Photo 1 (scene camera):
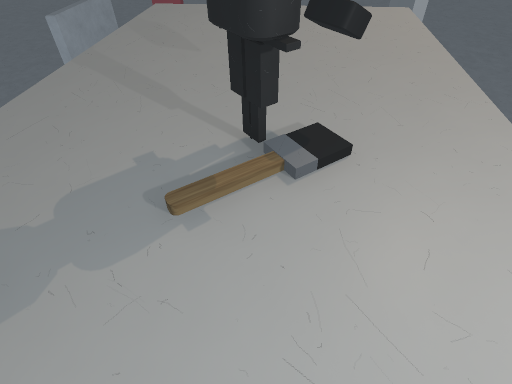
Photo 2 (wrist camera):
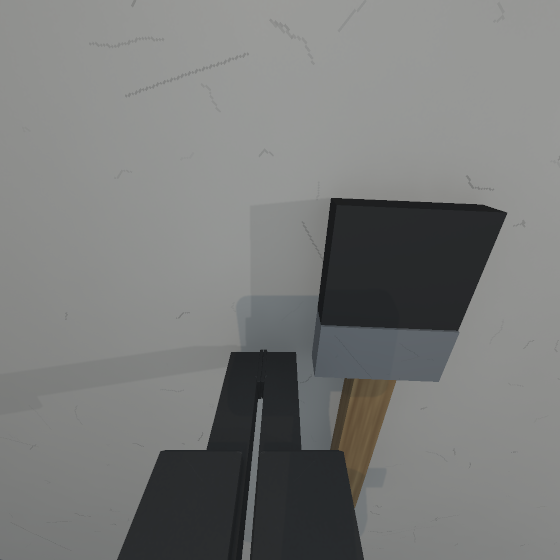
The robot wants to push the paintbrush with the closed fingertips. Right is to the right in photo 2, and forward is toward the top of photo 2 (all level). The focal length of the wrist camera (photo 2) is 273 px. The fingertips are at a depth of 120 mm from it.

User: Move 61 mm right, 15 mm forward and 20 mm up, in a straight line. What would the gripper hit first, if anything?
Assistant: The paintbrush

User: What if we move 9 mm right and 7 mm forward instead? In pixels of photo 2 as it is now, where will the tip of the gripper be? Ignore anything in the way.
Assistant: (284, 345)
